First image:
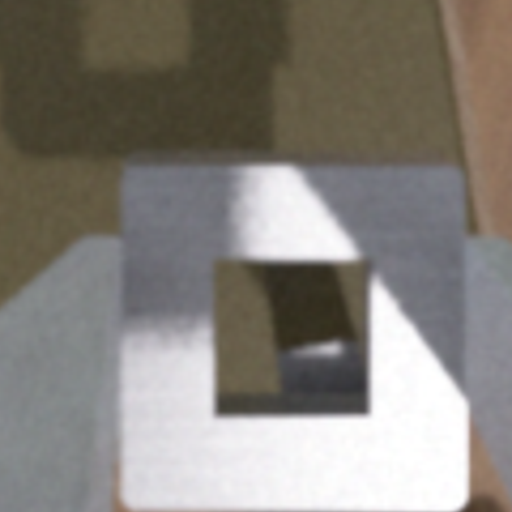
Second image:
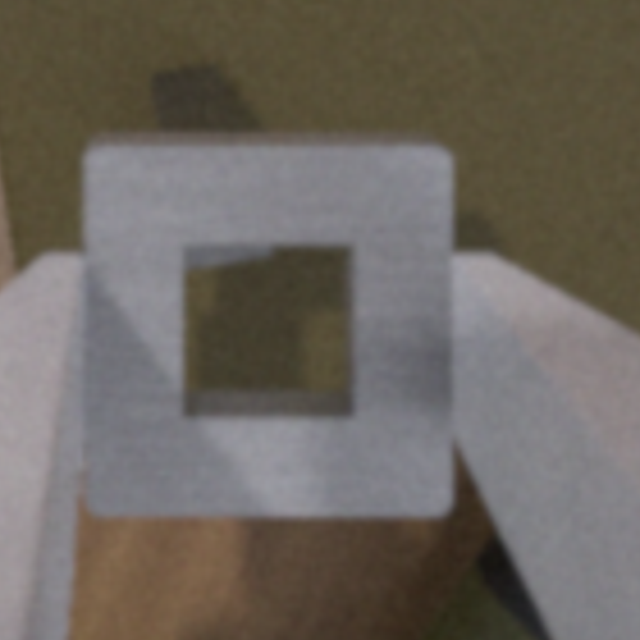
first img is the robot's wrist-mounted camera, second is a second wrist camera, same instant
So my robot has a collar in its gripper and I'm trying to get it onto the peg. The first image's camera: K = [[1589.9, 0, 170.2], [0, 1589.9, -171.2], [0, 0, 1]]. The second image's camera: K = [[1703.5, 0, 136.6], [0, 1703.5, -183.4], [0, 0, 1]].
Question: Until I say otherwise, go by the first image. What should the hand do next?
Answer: Swing the collar's rear end 3° closer to the camera, pivoting on its leading end. Roll it 9° counterclockwise, as seen from its rear end. Move the collar 8.8 mm farther from the camera. Then slide it straight on.

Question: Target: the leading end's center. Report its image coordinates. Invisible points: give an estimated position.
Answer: [287, 315]

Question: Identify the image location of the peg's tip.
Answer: [324, 389]

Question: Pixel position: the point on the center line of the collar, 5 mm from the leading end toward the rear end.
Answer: [291, 330]

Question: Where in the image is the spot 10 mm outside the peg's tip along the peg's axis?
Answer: [331, 420]

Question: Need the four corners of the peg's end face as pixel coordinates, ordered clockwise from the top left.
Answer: [275, 353], [359, 340], [372, 425], [289, 438]

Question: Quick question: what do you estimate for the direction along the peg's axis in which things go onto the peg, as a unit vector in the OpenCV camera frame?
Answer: [0.03, 0.04, 1.00]

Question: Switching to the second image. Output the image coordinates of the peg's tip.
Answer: [221, 218]

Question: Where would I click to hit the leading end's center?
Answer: [262, 309]

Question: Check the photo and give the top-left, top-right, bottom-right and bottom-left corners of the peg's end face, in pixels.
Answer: [169, 181], [258, 167], [272, 255], [183, 270]

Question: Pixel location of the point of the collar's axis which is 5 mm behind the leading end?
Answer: [266, 324]

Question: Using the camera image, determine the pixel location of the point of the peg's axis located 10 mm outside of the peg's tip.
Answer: [229, 248]

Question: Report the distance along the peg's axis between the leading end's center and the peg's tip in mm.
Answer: 2.4 mm

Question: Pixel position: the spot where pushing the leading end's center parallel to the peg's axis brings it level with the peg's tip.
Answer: [260, 301]

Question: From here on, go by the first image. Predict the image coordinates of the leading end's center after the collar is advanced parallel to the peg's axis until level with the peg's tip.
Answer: [286, 309]

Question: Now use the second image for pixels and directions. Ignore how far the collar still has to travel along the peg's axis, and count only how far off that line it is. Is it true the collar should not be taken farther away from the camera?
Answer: Yes

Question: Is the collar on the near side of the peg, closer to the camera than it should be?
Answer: No
